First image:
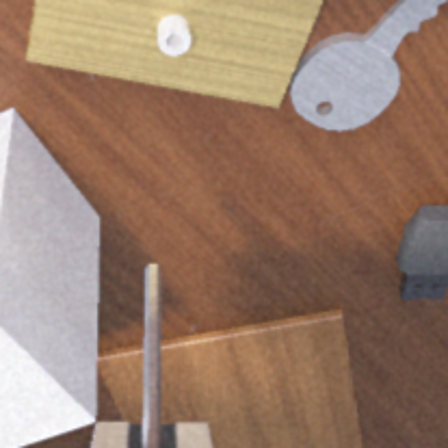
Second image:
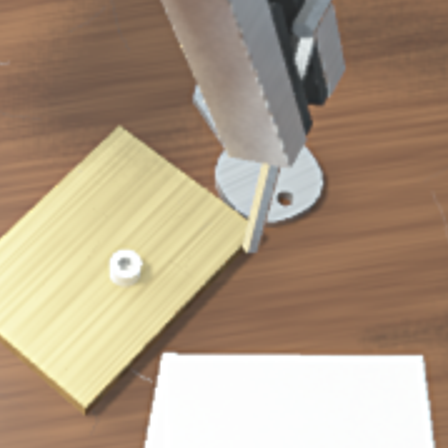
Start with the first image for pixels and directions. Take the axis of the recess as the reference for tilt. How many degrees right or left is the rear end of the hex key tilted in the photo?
2° left.
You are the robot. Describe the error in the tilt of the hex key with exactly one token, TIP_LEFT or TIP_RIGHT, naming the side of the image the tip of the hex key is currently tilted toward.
TIP_RIGHT
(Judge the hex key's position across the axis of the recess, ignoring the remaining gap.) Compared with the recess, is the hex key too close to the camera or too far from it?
Too far
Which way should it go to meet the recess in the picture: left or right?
Right
